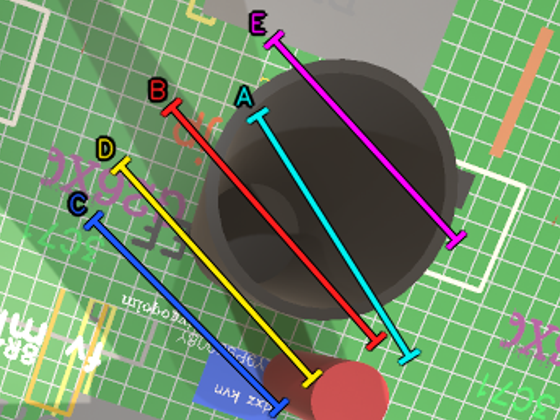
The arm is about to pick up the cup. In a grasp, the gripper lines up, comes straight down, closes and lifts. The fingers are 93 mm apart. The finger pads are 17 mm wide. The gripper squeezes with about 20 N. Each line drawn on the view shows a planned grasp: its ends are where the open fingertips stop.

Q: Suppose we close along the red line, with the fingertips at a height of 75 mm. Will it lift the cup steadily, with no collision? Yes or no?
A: Yes
